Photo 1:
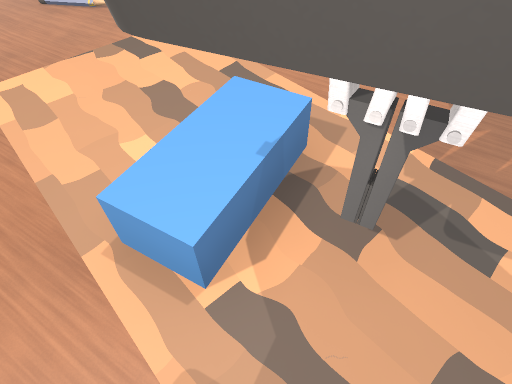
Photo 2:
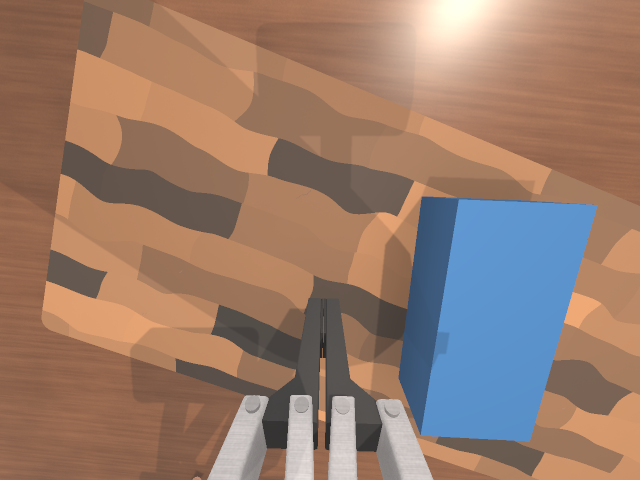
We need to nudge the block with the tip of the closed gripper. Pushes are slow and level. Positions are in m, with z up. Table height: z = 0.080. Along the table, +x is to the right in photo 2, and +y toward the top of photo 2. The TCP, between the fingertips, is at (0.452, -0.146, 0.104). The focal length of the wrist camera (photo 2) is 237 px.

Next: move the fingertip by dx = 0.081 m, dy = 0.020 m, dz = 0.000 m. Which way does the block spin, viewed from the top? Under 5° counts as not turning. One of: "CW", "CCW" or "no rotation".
CW

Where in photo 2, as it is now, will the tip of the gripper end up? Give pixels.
(486, 276)

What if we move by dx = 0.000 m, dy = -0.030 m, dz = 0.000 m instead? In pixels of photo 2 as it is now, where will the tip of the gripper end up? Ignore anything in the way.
(322, 360)

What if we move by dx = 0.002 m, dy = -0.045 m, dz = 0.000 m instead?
(326, 383)

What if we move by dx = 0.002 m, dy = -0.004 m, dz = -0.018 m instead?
(327, 300)
